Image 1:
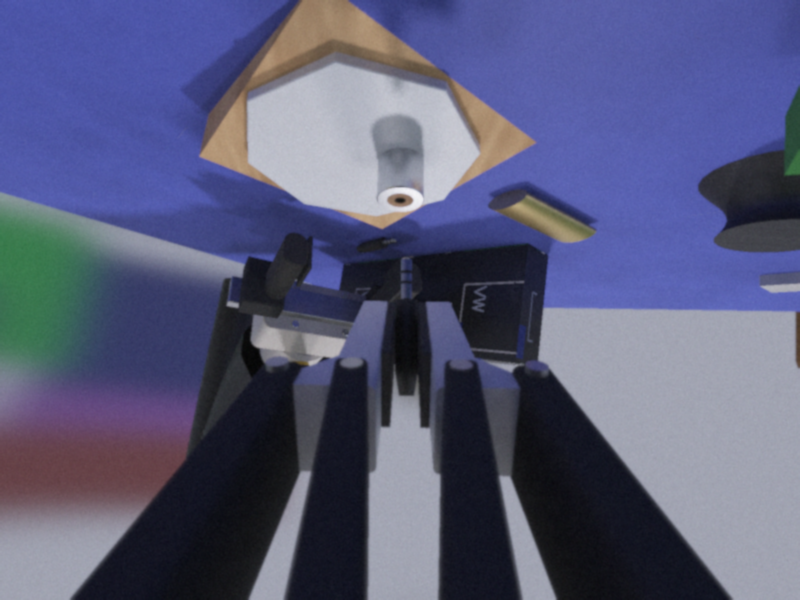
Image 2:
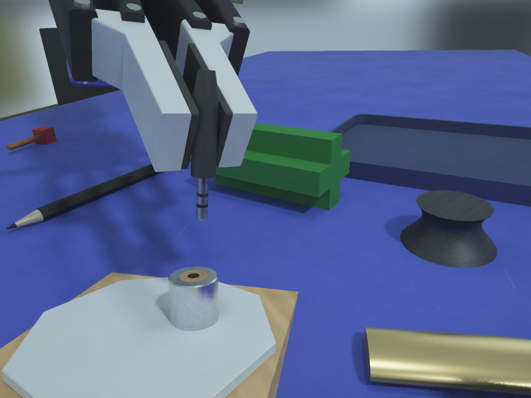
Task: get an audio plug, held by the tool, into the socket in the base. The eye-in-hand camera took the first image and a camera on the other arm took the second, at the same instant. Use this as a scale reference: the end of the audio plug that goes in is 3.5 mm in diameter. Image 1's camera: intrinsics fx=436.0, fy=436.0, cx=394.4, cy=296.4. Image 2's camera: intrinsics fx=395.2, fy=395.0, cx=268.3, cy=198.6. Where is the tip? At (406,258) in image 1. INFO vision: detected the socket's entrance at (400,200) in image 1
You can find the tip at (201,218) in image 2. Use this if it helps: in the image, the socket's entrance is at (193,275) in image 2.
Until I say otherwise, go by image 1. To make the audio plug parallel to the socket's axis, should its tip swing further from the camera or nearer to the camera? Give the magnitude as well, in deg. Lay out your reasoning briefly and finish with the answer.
If it were straight, the audio plug would be seen about 67° from end-on
It's seen about 74° from end-on
Its rear end leans 74 - 67 = 7° further from the camera, so its tip points nearer to the camera
=> Further, 7°

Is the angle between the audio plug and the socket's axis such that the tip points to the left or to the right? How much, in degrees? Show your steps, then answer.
Tip at (406,258)
30 mm back along its center line: (406,350)
If it were straight, that would be at (404,349)
The difference has a component of 1.7 px to the right
At about 3.24 px/mm, that's 1.7 / 3.24 = 0.5 mm
Its rear end leans asin(0.5 / 30) = 1° that way, so its tip points to the left
=> Left, 1°

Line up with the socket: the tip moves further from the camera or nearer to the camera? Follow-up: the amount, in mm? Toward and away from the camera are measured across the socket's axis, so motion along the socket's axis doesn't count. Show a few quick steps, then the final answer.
Image 1: tip at (406,258), socket at (400,200)
Image 2: tip at (201,218), socket at (193,275)
Let g be the gap along the axis, d the offset away from image 1's camera, and s the offset to the right in image 1
s ≈ 2.3 mm
In image 1 it looks 18.5 mm out along the axis: 0.86 g + 0.51 d = 18.5
In image 2 it looks 17.0 mm out along the axis: 0.91 g - 0.39 d + 0.12 s = 17.0
Solving: g = 19.7 mm, d = 3.1 mm
=> Nearer, 3.1 mm
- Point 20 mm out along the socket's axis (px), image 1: (399,255)
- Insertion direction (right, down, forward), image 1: [0.02, -0.95, 0.32]
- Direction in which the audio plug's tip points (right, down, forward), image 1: [0.00, -0.98, 0.19]
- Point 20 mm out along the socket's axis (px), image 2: (191,216)
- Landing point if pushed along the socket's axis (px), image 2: (203,278)
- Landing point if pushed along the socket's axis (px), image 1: (406,205)
